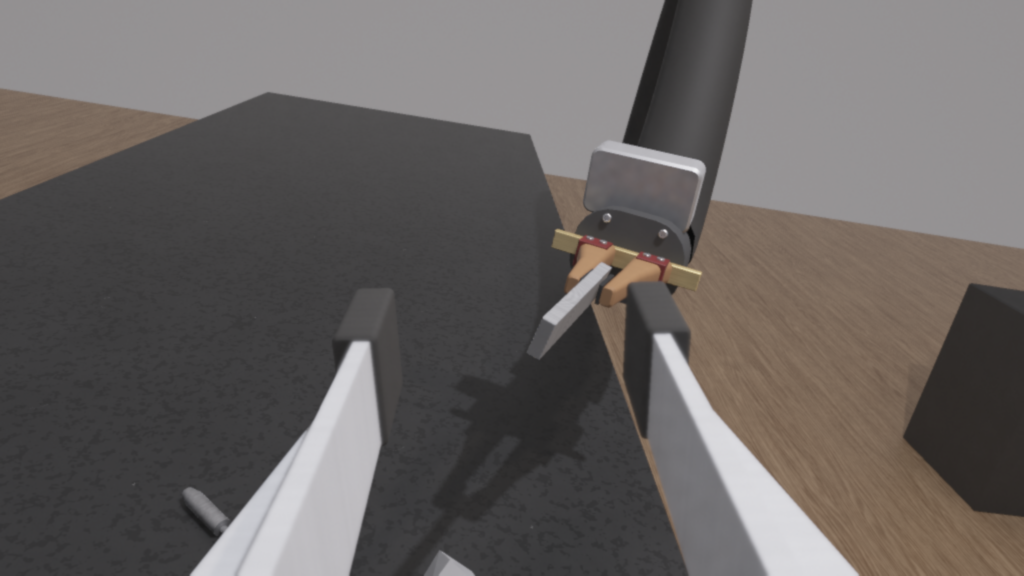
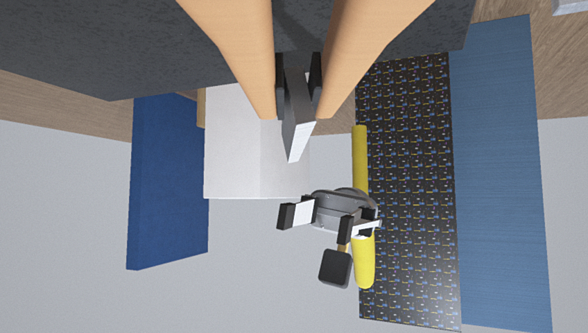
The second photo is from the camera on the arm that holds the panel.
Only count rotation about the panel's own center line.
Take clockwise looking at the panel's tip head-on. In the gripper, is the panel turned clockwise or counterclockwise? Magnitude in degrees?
11° clockwise
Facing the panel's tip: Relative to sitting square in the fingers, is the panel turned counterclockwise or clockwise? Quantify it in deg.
11° clockwise
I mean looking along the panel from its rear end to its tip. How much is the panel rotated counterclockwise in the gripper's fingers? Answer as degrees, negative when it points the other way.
+11
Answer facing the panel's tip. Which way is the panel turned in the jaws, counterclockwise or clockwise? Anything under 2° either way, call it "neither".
Clockwise
